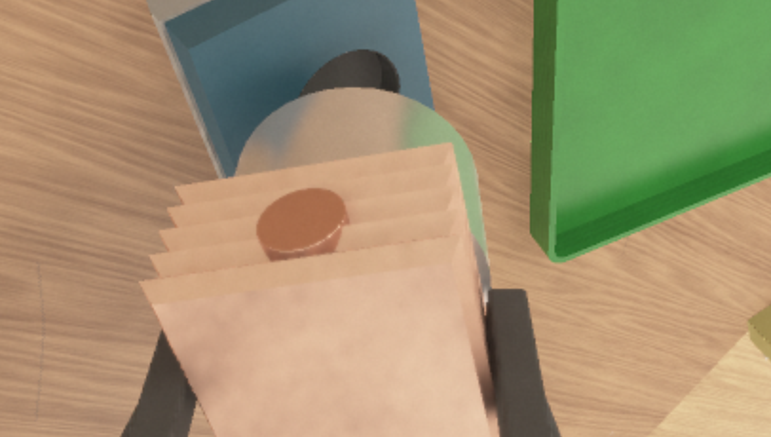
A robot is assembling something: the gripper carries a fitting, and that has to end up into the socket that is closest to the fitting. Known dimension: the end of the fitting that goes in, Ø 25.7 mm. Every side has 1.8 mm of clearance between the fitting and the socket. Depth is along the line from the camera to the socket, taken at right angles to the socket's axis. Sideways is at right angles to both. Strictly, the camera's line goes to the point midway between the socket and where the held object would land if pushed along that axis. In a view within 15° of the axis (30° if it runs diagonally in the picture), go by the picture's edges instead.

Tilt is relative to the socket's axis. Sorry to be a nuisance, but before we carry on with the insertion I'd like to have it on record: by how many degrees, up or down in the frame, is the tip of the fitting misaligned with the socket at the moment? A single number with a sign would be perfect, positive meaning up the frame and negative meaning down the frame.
+27°
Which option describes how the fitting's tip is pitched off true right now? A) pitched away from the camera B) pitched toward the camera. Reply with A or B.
A
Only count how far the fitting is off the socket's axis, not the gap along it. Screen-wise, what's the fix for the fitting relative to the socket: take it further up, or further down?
Take it further up on the screen.
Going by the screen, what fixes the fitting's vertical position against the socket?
Bring it higher
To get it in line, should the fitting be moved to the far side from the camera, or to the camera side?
To the camera side, 1.6 mm.
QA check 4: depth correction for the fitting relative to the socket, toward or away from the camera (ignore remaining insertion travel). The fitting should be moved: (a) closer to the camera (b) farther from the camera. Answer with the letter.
a
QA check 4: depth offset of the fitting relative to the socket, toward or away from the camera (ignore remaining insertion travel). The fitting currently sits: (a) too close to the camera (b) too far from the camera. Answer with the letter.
b
